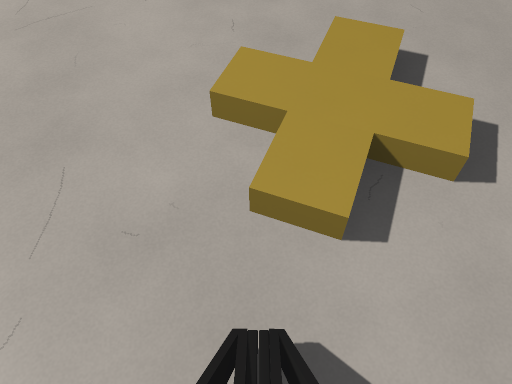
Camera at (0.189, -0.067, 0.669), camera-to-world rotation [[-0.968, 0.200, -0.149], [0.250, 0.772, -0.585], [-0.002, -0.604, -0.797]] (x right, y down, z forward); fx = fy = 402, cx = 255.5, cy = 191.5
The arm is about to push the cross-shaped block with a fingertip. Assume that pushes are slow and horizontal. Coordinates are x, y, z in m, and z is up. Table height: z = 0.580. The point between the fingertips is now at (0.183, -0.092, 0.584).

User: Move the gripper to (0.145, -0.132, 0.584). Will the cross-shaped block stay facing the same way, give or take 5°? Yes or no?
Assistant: No

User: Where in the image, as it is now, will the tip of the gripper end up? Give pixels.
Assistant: (351, 165)

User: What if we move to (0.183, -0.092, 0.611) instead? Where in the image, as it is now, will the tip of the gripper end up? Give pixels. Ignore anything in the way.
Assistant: (258, 287)
